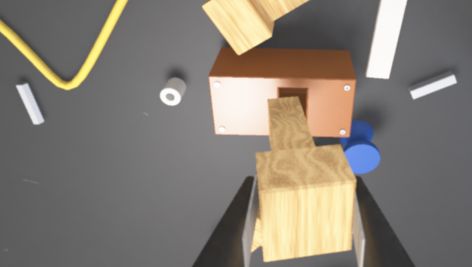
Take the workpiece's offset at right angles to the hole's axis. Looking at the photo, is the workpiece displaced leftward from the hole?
Yes

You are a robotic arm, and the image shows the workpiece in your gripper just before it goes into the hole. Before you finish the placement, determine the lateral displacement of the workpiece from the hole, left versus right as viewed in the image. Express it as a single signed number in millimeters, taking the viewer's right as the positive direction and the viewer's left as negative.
-5 mm

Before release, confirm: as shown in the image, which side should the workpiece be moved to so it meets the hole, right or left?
Right

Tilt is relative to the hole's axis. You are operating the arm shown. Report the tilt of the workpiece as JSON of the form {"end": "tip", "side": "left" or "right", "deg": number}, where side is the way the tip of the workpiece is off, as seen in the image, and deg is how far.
{"end": "tip", "side": "left", "deg": 9}

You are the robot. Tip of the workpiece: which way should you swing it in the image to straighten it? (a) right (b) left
a

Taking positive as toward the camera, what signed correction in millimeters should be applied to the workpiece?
-8 mm

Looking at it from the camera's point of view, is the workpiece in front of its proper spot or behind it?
front

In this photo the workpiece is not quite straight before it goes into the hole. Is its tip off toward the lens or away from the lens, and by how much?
Away from the lens, 6°

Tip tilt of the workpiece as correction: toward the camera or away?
As correction, the tip should be tilted 6° toward the camera.

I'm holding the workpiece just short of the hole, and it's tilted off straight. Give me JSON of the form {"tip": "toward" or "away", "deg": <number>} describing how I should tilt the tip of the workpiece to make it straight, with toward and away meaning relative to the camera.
{"tip": "toward", "deg": 6}
